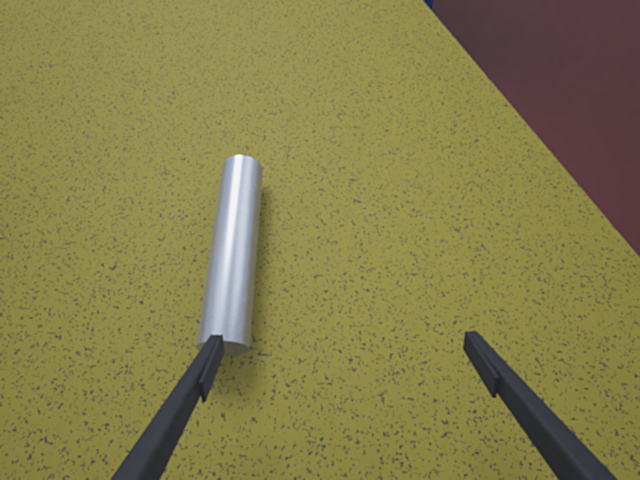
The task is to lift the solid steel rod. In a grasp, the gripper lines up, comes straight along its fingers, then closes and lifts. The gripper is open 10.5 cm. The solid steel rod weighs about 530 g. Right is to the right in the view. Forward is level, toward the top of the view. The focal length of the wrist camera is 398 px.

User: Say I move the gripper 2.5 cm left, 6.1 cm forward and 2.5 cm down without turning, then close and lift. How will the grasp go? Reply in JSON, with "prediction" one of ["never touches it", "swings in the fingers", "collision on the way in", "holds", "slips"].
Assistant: {"prediction": "holds"}

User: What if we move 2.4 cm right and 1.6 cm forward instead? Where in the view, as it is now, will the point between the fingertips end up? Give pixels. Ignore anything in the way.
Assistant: (395, 306)

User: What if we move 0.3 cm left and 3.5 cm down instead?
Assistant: (334, 362)

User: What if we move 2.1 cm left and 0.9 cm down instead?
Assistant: (297, 348)

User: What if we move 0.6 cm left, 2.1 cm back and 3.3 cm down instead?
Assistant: (329, 405)

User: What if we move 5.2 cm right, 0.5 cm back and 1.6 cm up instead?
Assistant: (476, 341)

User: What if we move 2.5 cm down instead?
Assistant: (341, 357)

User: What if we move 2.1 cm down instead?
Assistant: (341, 356)

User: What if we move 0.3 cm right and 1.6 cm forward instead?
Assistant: (348, 306)
